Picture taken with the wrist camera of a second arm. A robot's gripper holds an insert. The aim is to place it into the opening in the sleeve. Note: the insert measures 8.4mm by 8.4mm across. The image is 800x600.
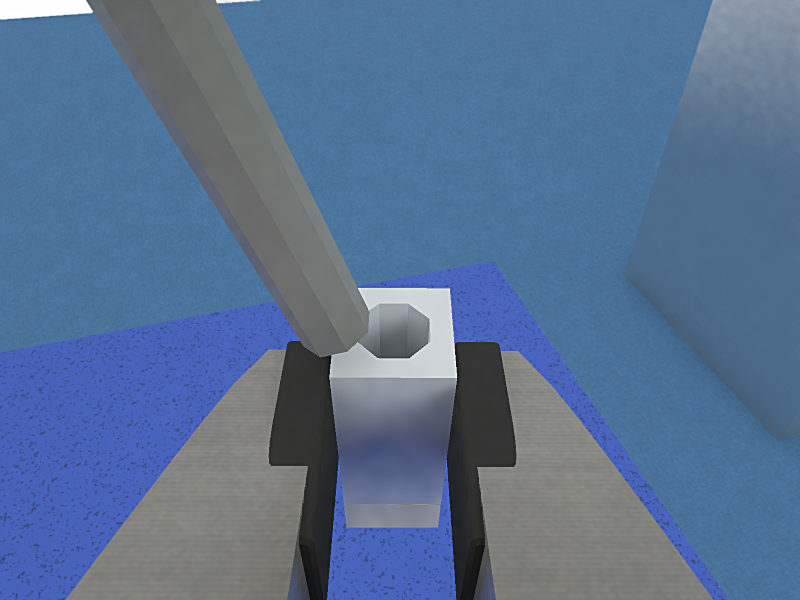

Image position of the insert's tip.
(337, 331)

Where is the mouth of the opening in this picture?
(393, 329)

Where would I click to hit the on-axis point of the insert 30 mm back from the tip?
(217, 115)

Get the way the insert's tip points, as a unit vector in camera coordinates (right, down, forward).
[0.30, 0.69, 0.66]

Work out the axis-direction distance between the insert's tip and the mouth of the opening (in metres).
0.0043 m

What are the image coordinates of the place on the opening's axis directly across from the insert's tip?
(393, 307)

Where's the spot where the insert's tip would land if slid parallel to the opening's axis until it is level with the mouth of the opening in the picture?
(339, 352)

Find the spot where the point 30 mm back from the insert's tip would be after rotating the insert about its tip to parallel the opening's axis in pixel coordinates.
(317, 107)

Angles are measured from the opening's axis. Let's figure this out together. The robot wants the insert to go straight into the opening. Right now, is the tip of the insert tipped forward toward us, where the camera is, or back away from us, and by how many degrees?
Forward toward us, 4 degrees.

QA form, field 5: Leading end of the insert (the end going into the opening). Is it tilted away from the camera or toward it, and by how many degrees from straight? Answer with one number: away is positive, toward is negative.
-4°

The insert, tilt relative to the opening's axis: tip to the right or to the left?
right

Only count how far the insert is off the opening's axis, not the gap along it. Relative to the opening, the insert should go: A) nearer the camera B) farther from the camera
B

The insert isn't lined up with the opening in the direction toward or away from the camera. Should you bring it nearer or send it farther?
Farther
